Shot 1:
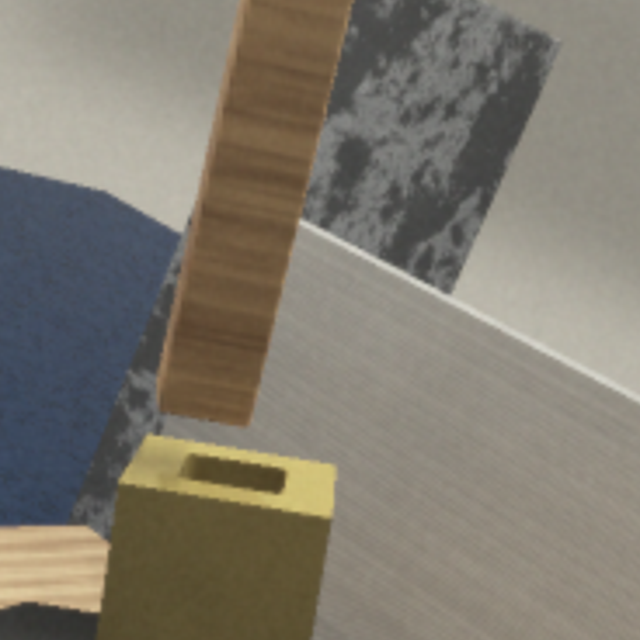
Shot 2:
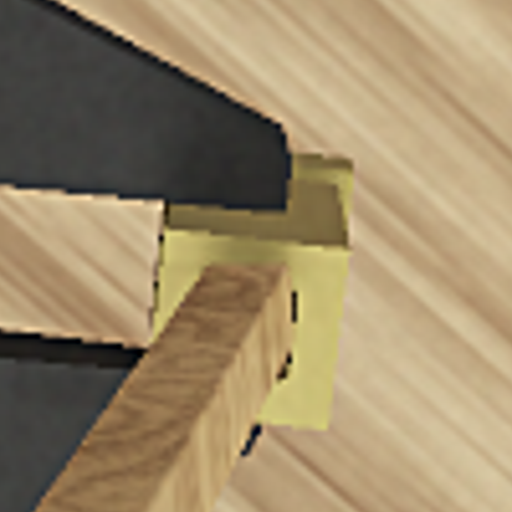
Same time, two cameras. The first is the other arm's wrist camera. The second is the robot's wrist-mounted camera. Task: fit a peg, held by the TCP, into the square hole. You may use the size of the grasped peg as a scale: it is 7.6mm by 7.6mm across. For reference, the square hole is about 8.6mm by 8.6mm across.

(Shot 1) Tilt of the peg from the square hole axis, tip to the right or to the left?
left
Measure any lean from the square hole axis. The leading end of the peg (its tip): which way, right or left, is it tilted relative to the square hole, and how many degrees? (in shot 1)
Left, 4.1°
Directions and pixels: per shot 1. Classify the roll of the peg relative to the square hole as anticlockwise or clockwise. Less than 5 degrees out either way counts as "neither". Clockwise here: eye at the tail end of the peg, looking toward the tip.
anticlockwise
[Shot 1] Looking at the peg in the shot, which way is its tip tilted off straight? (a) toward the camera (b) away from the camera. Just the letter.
b
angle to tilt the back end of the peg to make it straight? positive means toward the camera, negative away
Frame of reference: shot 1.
-8.2°
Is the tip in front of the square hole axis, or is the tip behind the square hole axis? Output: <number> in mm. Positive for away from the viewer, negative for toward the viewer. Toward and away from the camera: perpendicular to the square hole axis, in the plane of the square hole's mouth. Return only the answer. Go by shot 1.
0
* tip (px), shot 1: [202, 403]
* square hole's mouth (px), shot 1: [233, 473]
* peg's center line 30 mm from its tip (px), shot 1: [284, 44]
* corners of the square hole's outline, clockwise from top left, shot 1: [188, 452], [287, 469], [282, 495], [176, 477]
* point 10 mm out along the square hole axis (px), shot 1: [252, 356]
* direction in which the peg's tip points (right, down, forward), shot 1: [-0.22, 0.92, 0.32]
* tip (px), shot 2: [249, 305]
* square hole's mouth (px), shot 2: [246, 330]
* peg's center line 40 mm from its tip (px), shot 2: [160, 457]
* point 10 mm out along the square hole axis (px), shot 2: [244, 355]
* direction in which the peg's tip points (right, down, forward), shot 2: [0.22, -0.22, 0.95]
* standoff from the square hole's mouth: 5 mm
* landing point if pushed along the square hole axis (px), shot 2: [250, 292]
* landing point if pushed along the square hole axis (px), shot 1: [192, 466]
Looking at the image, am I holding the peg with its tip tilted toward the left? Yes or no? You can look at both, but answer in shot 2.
No
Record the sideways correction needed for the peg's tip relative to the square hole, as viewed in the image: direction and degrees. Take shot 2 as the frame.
Left, 8.4°
